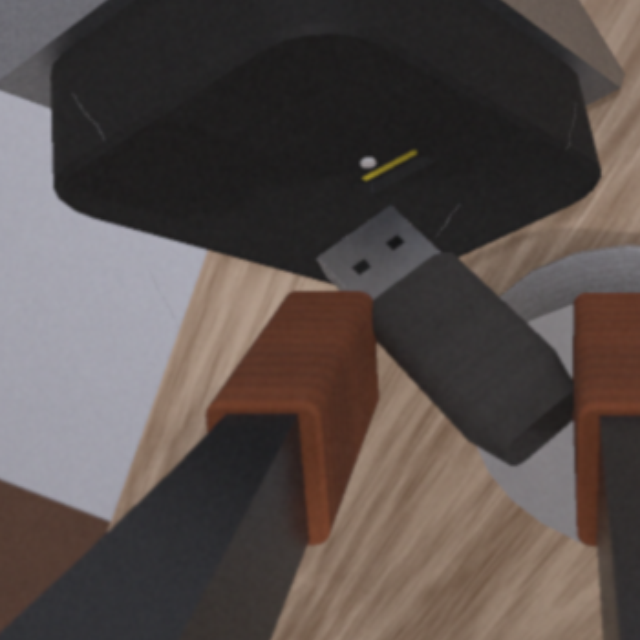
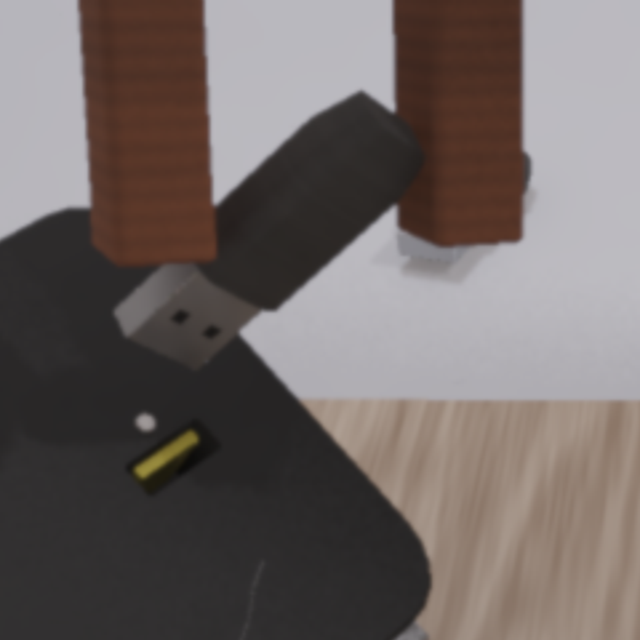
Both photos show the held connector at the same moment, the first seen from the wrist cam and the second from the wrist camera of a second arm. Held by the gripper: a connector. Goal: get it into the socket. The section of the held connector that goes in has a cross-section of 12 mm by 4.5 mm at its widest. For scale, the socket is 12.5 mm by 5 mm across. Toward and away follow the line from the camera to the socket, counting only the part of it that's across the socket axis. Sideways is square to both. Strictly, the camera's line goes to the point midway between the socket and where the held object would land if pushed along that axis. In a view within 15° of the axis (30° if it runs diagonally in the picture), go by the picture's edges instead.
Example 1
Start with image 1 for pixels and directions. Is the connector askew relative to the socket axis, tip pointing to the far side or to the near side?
far side

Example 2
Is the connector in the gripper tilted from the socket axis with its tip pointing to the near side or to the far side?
far side

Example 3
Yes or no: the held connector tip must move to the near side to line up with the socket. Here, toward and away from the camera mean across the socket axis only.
no

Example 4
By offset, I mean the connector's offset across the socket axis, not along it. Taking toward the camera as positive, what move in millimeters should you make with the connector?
-7.5 mm

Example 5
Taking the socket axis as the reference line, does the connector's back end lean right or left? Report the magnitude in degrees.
right, 27.7°

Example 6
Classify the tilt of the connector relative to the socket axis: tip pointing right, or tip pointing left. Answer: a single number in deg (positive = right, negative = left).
-27.7

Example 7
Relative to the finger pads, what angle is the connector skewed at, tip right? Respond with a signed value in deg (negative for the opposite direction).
-40.6

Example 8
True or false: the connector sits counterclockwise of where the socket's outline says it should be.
False.

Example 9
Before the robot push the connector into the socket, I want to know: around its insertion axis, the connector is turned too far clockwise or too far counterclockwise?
Too far clockwise
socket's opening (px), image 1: (393, 172)
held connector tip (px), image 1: (358, 240)
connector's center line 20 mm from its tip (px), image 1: (449, 332)
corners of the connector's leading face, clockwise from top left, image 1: (315, 257), (390, 203), (399, 224), (326, 276)
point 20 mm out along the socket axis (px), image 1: (414, 301)
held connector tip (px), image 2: (155, 341)
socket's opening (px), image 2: (174, 456)
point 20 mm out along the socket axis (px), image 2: (231, 375)
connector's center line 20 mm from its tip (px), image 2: (278, 229)
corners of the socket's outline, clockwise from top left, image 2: (122, 466), (196, 416), (223, 446), (150, 498)
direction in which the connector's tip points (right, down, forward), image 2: [-0.75, 0.61, 0.26]
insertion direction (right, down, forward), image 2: [-0.48, 0.46, 0.75]
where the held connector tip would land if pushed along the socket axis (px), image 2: (120, 397)
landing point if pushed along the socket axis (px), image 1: (345, 152)
